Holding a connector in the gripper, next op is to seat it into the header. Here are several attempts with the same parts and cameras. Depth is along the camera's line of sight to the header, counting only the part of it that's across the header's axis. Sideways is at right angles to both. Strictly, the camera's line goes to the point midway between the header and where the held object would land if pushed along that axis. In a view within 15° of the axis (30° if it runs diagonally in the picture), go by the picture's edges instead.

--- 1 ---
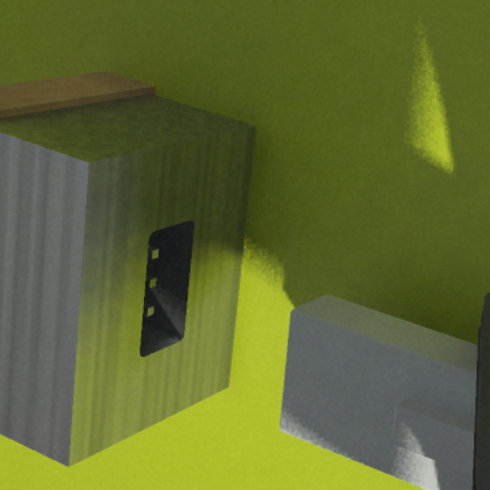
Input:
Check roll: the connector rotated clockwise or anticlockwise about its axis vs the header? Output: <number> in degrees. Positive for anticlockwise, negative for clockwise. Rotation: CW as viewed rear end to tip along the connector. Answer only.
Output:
0

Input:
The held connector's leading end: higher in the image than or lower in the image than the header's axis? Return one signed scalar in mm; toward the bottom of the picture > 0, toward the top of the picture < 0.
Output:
1.5
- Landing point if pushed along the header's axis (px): (186, 315)

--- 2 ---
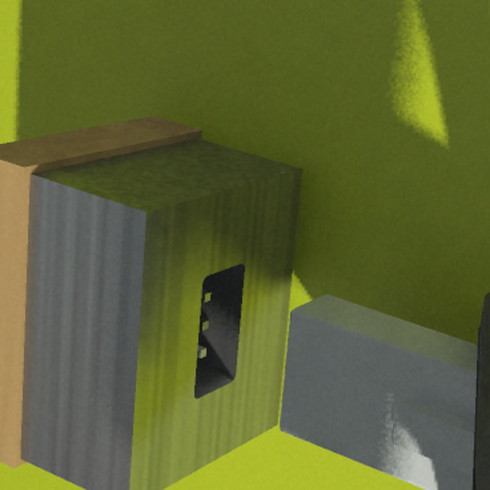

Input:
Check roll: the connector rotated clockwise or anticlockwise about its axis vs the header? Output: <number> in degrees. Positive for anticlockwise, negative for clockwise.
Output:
0

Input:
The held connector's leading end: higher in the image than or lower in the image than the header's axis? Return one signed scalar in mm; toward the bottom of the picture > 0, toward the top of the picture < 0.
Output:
0.0
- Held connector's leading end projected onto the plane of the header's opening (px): (219, 330)

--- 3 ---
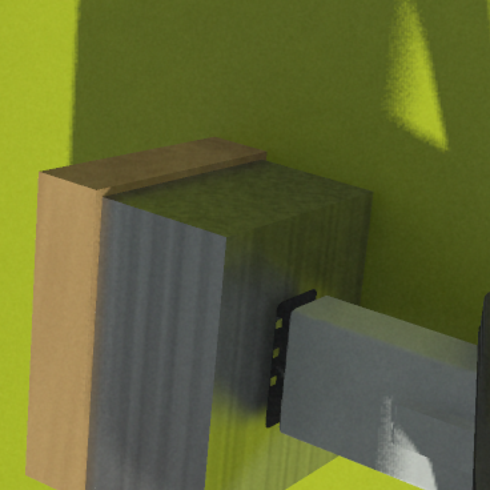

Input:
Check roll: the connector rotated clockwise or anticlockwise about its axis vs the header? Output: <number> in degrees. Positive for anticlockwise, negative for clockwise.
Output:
0

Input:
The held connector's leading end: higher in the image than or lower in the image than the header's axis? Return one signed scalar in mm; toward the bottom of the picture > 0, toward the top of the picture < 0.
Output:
0.1
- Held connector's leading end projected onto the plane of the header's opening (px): (290, 358)

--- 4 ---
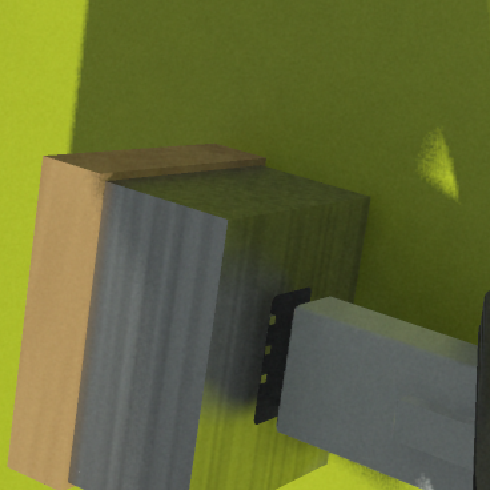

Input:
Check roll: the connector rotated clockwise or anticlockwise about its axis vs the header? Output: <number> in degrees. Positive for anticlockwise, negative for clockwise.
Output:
0

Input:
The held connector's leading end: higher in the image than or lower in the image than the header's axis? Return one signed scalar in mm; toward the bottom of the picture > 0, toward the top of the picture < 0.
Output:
0.0
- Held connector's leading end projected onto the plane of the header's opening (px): (283, 355)

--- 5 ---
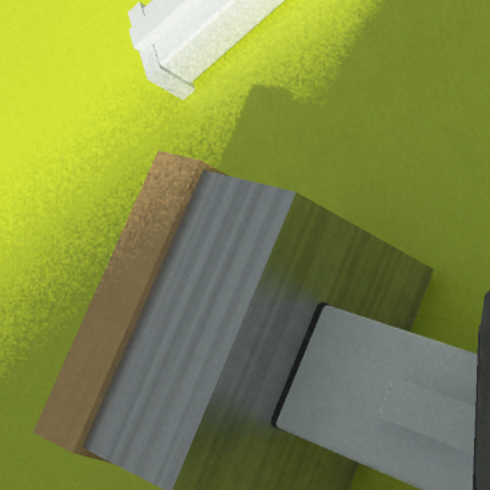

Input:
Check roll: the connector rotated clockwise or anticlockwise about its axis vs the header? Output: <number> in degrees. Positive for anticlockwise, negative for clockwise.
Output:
0

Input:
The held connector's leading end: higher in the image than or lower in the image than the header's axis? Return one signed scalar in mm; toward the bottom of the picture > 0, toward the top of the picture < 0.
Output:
0.0
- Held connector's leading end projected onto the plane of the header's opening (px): (315, 370)

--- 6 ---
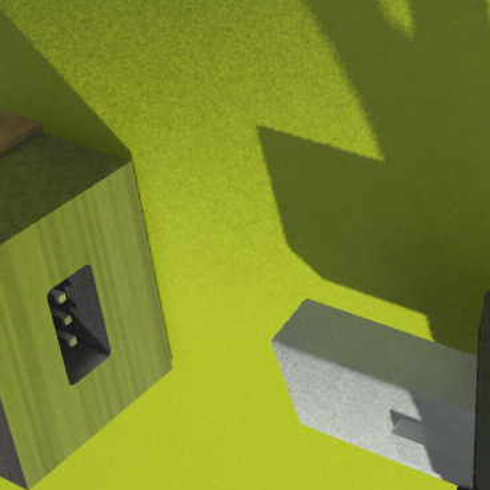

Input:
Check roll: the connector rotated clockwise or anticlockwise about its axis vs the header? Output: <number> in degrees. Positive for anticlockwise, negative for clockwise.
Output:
12

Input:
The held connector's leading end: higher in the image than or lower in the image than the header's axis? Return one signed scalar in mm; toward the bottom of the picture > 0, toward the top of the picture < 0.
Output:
-4.0
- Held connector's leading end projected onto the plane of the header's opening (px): (70, 272)

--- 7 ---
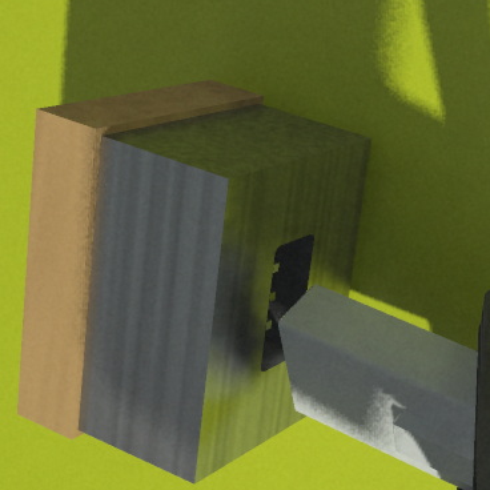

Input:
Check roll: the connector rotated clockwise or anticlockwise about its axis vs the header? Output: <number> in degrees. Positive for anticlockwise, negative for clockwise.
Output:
26

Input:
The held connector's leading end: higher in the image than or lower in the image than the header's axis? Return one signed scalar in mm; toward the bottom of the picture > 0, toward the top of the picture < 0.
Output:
2.8
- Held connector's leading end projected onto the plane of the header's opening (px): (277, 336)

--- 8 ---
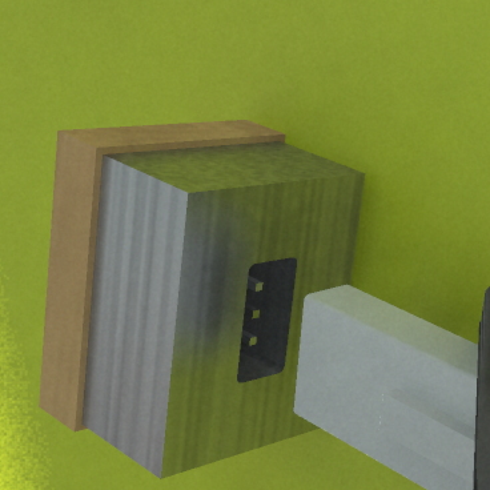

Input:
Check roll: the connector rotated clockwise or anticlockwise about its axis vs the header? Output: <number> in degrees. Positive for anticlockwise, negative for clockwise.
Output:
2

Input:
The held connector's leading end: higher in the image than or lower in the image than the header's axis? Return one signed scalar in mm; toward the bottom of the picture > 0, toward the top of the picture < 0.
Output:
0.0
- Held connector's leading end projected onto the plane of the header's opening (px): (266, 320)
